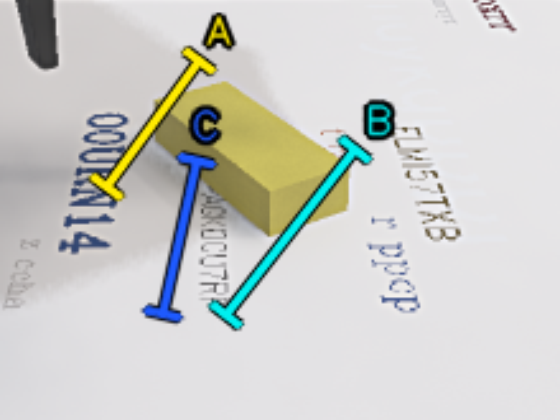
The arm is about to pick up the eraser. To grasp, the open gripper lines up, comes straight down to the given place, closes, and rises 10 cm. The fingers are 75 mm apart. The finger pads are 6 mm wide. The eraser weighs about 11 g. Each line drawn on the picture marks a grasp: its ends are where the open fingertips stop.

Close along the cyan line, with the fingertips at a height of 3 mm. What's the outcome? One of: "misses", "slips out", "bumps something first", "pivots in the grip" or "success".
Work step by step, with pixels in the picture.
Open fingertips: (226, 315) and (355, 149)
Way in: clear.
The fingers overlap it by 9 mm from their tips.
They meet a corner or a slope.
That's too steep for friction to hold.
Answer: slips out
